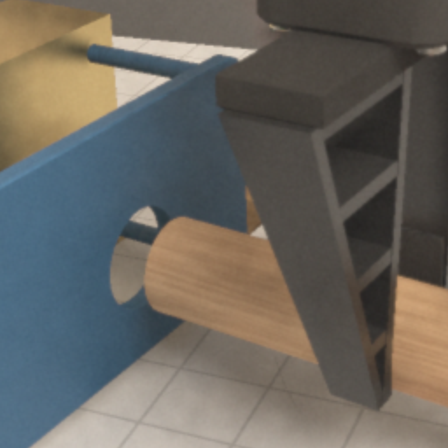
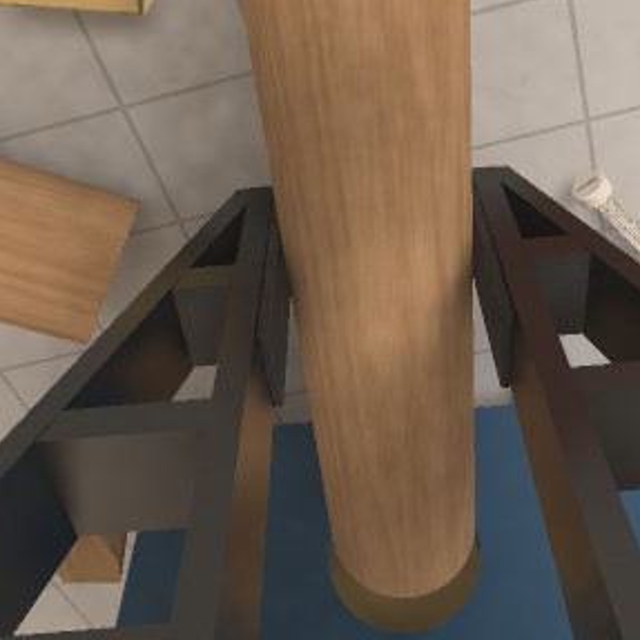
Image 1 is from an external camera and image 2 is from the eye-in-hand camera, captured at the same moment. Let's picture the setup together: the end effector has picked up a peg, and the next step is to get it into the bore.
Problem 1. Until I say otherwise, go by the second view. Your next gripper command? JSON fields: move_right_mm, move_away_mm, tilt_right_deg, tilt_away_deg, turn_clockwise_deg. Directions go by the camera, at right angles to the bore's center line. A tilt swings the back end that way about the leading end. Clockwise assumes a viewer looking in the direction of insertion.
{"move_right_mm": -0.3, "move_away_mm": 0.9, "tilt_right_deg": 0, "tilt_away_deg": 0, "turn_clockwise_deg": 0}
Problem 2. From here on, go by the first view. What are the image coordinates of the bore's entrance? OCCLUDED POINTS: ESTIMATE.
[143, 257]
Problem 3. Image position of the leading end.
[173, 264]
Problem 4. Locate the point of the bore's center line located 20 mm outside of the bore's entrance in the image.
[217, 280]
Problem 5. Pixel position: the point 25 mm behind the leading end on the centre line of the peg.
[270, 293]
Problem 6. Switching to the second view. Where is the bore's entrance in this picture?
[403, 548]
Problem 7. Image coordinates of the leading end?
[402, 521]
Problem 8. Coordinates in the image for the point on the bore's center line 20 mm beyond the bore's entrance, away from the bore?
[396, 468]
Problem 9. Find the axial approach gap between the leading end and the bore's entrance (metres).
0.0086 m
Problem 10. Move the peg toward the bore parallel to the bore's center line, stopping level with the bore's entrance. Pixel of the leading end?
[405, 554]
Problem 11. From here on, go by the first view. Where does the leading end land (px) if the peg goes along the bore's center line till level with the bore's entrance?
[142, 255]
